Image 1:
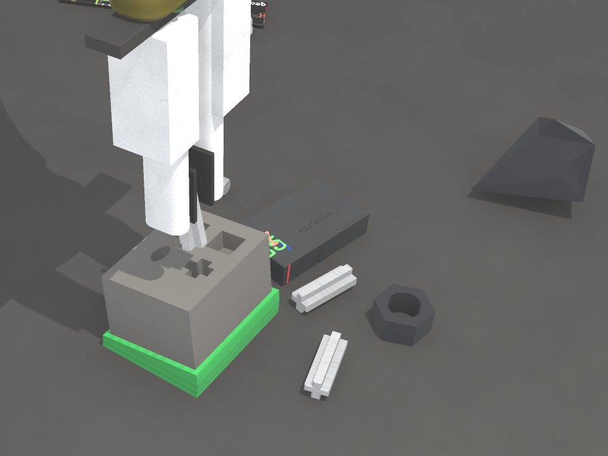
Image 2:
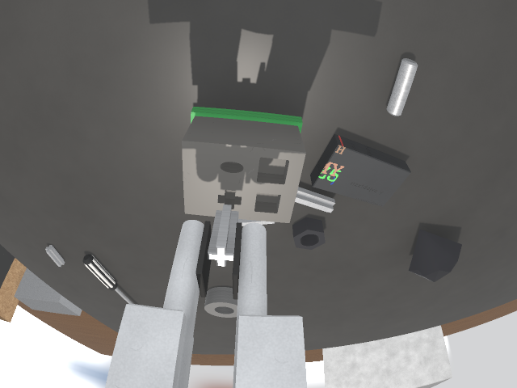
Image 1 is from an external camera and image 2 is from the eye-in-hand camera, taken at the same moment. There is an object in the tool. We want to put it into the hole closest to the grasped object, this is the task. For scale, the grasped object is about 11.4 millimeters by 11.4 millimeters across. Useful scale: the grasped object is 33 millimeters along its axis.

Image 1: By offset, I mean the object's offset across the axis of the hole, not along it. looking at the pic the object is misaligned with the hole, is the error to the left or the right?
to the left
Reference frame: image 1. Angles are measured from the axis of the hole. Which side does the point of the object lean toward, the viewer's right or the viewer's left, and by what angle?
The viewer's right, 5°
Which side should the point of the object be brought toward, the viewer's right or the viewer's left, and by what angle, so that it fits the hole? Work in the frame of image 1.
The viewer's left, 5°
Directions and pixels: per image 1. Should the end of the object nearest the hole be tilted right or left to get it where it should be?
left
